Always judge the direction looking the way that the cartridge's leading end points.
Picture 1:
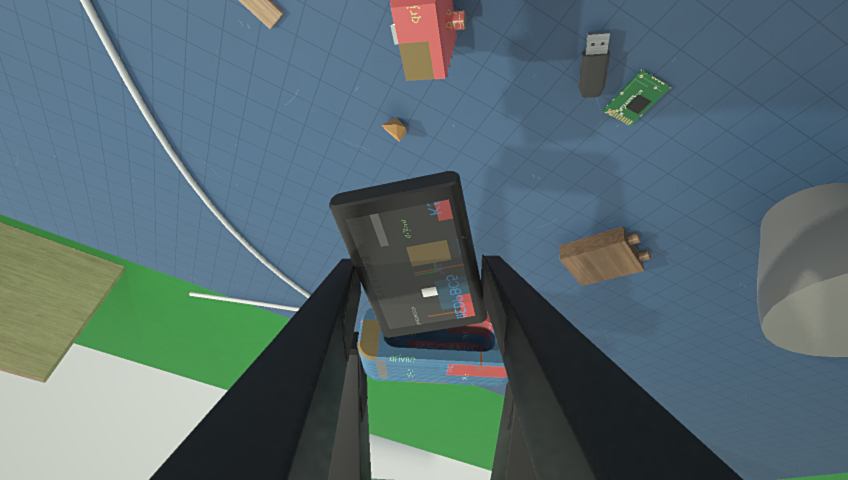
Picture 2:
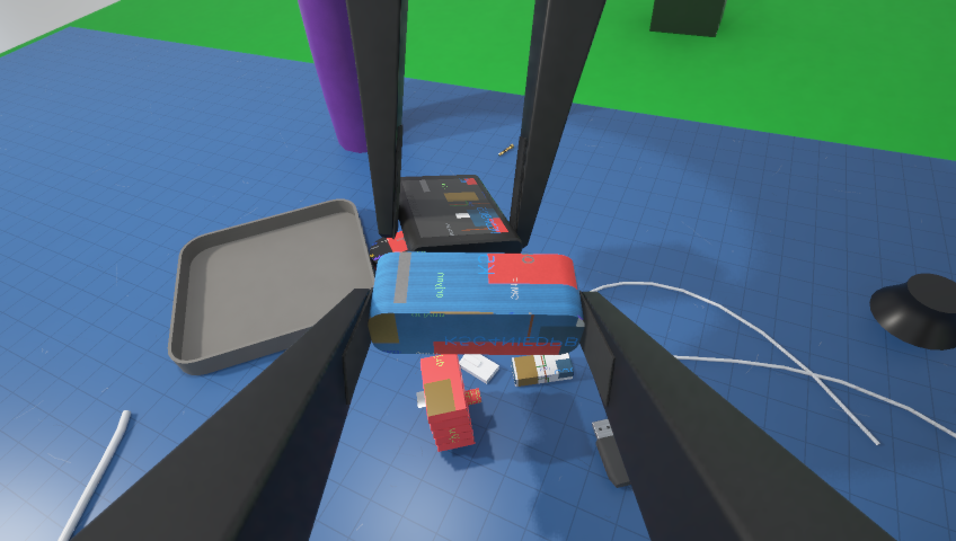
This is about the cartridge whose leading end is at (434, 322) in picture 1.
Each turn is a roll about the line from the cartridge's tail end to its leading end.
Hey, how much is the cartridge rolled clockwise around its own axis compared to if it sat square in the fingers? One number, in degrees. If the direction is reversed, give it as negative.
2
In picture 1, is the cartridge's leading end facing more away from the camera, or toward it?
away
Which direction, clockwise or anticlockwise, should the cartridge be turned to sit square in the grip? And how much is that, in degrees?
anticlockwise, 2°
